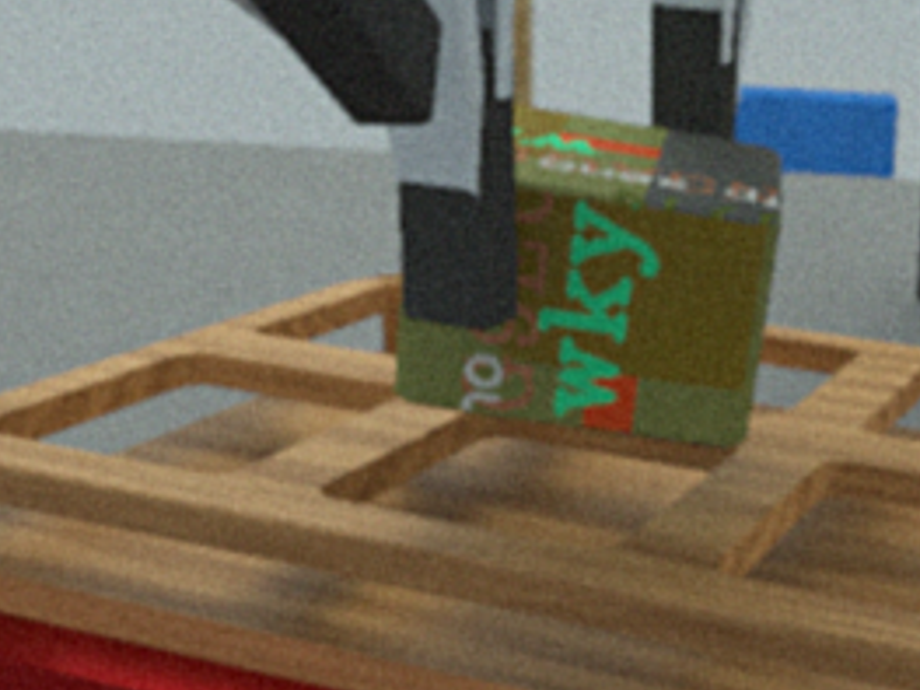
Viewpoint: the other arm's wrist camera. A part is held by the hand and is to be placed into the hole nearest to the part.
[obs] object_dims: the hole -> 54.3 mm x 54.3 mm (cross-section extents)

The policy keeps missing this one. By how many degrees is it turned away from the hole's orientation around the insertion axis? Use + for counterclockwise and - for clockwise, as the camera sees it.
22°
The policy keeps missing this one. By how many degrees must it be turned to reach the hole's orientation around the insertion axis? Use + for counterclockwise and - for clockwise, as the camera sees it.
-22°
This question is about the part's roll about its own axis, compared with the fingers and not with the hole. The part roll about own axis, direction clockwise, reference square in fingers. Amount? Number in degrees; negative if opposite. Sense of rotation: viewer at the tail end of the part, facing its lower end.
-24
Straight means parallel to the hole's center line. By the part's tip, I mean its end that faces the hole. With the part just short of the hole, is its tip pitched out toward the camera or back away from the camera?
Back away from the camera
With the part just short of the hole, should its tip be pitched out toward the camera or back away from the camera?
Out toward the camera
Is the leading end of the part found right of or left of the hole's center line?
Right
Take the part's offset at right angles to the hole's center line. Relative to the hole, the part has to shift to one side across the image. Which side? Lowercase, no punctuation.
left
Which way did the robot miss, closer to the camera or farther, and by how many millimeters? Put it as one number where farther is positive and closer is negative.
-5.4 mm
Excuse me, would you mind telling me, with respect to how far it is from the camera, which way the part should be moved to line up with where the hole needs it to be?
Farther from the camera
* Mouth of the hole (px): (542, 466)
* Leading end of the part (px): (590, 367)
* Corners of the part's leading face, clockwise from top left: (461, 297), (747, 340), (741, 450), (392, 402)
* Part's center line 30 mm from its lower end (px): (610, 193)
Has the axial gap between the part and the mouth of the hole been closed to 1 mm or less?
No
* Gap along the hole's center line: 19.6 mm
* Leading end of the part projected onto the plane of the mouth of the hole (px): (590, 477)
